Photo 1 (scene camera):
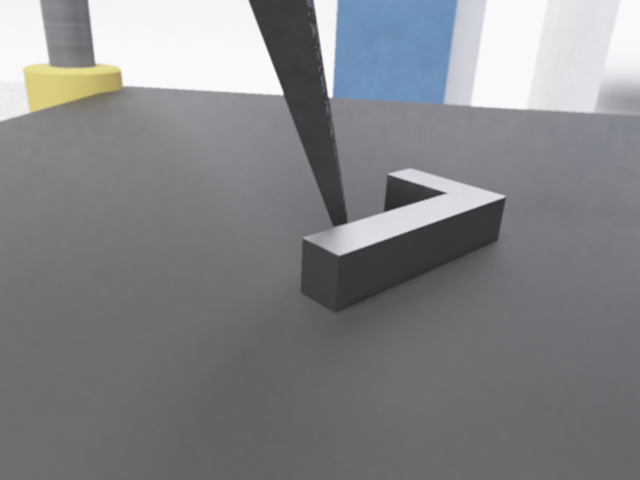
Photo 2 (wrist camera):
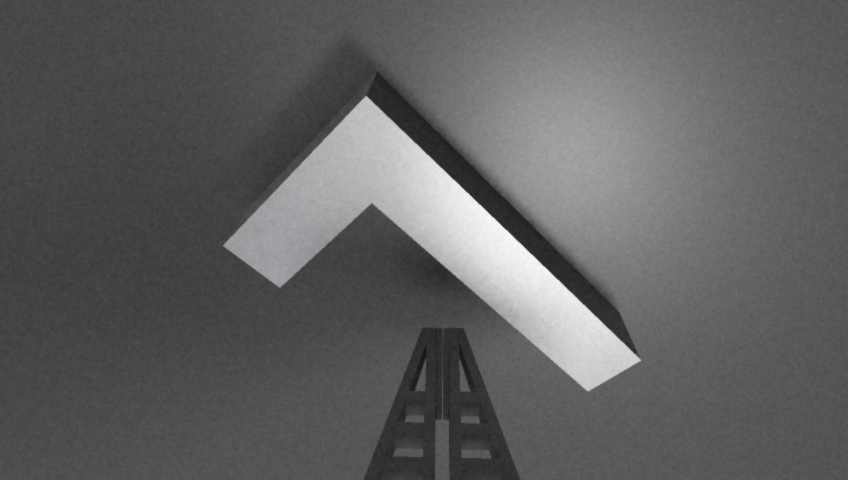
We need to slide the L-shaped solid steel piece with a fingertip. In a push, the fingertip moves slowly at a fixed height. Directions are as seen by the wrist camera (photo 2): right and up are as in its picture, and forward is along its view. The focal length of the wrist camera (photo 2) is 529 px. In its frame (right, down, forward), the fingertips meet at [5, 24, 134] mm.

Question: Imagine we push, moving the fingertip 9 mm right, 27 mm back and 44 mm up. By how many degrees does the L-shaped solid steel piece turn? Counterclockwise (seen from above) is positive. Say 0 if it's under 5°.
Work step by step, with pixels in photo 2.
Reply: The push goes from [442, 333] to [493, 137].
In photo 2, it goes mostly up.
The center of mass is at [444, 234].
The push's line passes right of the center of mass.
Pushing up, right of the center of mass, turns it counterclockwise.
Answer: 42

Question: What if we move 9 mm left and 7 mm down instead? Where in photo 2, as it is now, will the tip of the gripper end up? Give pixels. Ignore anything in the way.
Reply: [406, 360]

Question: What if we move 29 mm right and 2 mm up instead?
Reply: [559, 326]
